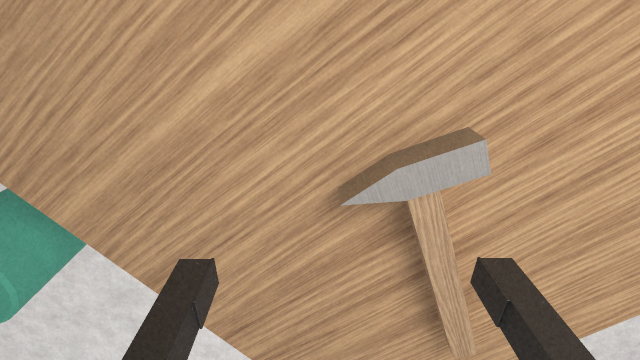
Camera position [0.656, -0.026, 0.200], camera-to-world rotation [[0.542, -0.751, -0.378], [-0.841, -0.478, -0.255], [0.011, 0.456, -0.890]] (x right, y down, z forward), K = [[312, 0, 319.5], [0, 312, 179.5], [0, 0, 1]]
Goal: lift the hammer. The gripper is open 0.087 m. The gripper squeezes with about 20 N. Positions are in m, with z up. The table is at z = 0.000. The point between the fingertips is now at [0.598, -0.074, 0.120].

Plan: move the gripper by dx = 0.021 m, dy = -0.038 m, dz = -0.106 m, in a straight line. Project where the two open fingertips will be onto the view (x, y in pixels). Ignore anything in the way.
[331, 156] and [465, 156]

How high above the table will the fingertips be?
0.015 m

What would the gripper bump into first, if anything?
The hammer

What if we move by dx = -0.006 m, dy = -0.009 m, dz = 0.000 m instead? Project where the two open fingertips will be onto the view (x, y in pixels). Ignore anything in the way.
[233, 291] and [479, 290]

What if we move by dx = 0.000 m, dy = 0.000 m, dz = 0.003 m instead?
[214, 276] and [477, 275]

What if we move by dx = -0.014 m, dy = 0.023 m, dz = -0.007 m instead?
[145, 256] and [389, 255]

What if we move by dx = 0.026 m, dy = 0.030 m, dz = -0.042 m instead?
[204, 123] and [421, 123]

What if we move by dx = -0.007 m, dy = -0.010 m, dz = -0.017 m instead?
[246, 261] and [461, 260]

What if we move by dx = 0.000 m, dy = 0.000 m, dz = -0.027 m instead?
[235, 224] and [444, 223]

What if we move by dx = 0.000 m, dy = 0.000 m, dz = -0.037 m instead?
[240, 210] and [435, 210]
